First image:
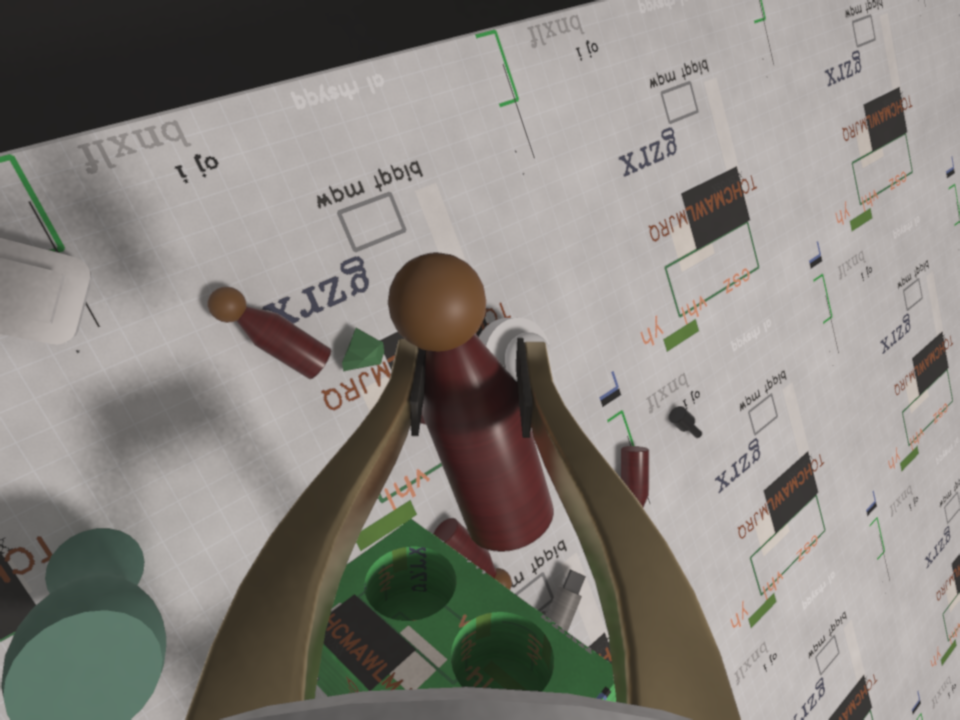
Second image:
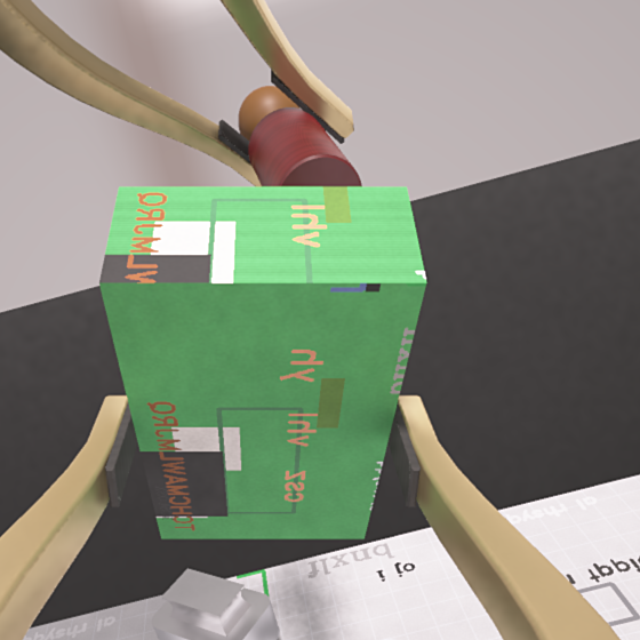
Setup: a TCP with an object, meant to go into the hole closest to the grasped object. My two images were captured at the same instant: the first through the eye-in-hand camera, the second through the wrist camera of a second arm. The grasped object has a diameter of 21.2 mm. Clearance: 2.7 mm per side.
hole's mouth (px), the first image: [502, 656]
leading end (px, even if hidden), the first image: [510, 518]
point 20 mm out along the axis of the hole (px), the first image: [505, 603]
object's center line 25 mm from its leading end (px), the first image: [483, 436]
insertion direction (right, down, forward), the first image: [-0.02, 0.87, 0.50]
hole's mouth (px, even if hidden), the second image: [293, 299]
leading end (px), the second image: [319, 200]
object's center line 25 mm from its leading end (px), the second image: [295, 161]
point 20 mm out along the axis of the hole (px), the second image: [291, 233]
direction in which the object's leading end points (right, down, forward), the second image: [0.19, 0.63, -0.75]
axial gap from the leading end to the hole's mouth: 39 mm
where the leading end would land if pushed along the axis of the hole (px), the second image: [328, 319]
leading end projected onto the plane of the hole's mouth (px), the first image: [504, 625]
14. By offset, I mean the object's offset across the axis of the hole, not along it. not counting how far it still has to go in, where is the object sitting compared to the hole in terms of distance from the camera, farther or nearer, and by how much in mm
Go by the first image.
farther, 9 mm
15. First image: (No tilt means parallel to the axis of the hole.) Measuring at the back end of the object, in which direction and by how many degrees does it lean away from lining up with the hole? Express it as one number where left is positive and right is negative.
+17°
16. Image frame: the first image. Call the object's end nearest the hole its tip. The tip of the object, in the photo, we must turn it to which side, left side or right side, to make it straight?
left
